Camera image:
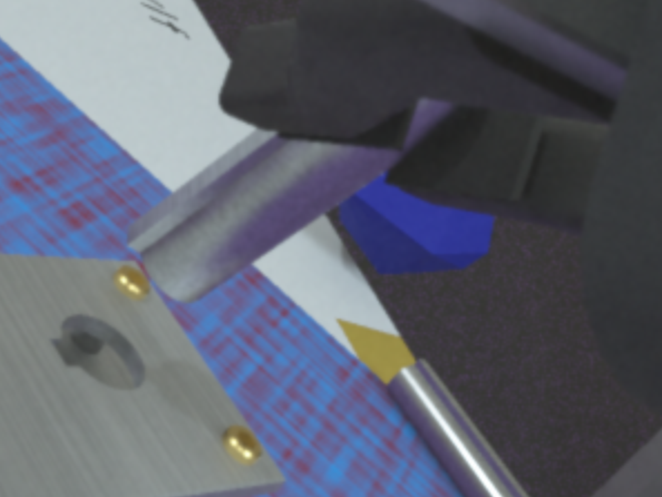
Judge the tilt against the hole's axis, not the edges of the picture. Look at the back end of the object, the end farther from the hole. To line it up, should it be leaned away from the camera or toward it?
Away
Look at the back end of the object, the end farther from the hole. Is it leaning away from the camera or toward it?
Toward it
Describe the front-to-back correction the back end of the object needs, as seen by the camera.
Leaning away from the camera
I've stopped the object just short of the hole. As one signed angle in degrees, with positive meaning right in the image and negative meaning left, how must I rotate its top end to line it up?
-12°
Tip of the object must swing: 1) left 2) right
2
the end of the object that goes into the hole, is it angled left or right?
left
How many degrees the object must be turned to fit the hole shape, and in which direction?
27° counterclockwise
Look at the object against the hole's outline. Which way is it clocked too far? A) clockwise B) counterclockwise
A
